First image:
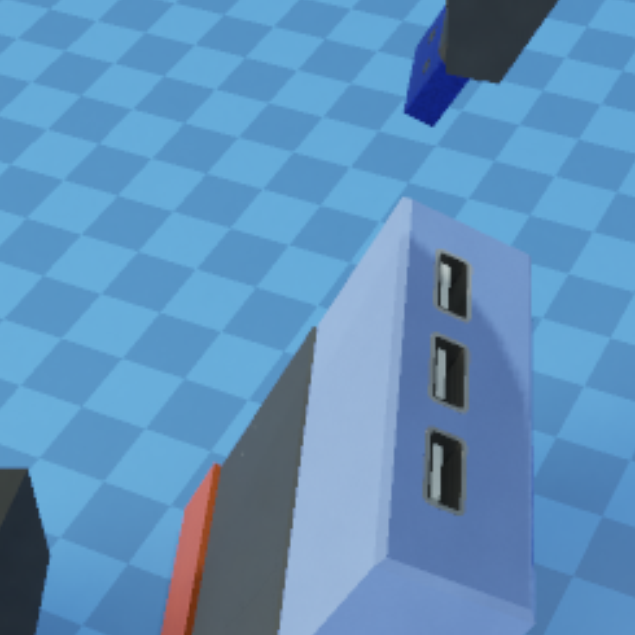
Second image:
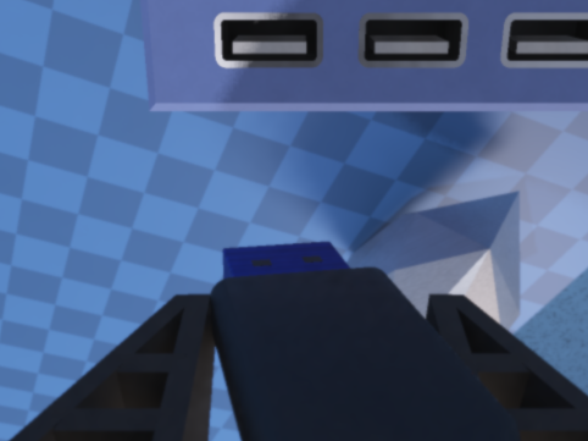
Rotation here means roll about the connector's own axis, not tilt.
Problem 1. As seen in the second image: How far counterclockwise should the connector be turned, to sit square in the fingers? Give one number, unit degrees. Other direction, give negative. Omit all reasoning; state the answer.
0.0

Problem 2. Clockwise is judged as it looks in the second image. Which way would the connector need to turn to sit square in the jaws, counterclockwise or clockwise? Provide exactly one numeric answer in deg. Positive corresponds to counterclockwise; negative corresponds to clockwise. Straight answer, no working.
0.0
